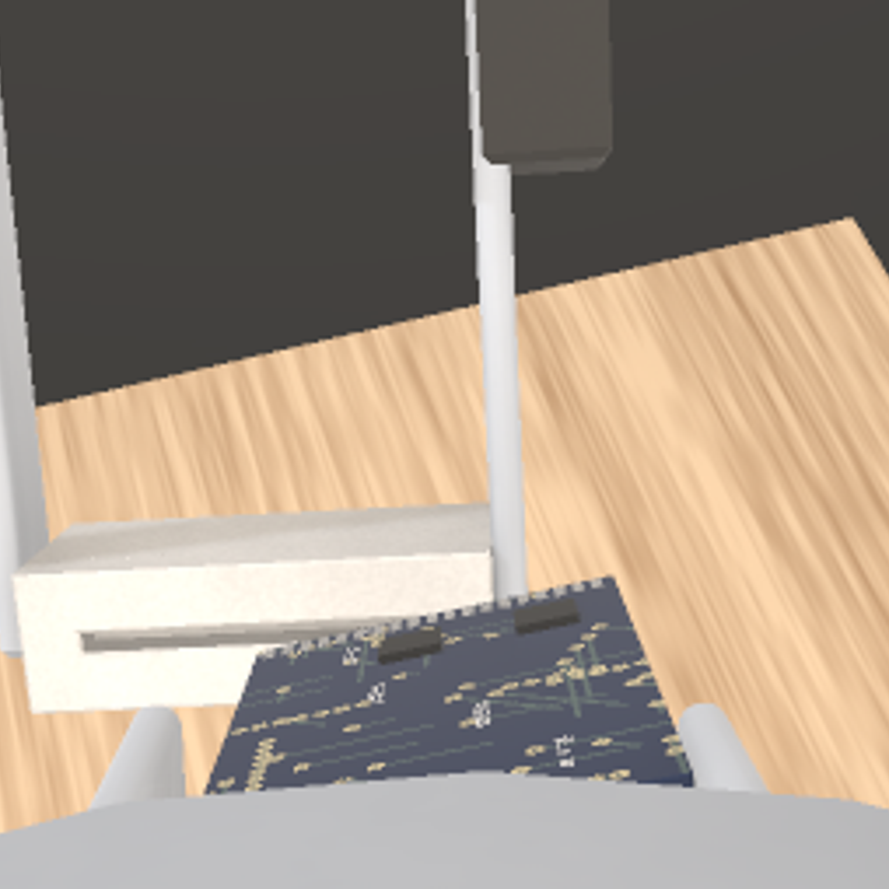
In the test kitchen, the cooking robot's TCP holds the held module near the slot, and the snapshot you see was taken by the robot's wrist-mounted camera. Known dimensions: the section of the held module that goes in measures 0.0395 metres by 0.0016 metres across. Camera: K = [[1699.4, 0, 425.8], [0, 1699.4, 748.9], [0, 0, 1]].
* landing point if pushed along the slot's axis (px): [438, 605]
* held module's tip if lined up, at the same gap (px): [246, 651]
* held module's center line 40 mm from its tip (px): [432, 737]
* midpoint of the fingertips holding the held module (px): [430, 793]

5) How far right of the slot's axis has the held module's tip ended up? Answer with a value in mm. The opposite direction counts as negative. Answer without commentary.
18.4

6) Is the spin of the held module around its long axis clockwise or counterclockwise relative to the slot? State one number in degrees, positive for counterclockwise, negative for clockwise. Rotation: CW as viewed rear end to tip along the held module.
9

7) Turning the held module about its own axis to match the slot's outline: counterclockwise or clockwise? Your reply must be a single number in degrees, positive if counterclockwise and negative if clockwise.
-9

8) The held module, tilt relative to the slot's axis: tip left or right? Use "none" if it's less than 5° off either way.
none

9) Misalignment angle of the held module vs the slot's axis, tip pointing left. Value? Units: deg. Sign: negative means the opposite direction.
2

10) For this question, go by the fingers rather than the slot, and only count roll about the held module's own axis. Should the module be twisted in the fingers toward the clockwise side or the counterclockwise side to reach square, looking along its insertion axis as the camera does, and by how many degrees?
the clockwise side, 13 degrees

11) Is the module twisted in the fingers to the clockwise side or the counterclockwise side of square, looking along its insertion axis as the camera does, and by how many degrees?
the counterclockwise side, 13 degrees

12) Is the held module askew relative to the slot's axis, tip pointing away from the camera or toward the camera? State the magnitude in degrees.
away, 1°
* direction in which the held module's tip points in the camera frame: [0.01, -0.33, 0.95]

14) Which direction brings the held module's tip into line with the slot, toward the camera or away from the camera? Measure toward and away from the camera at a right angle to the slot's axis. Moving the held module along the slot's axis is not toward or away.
away
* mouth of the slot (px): [255, 635]
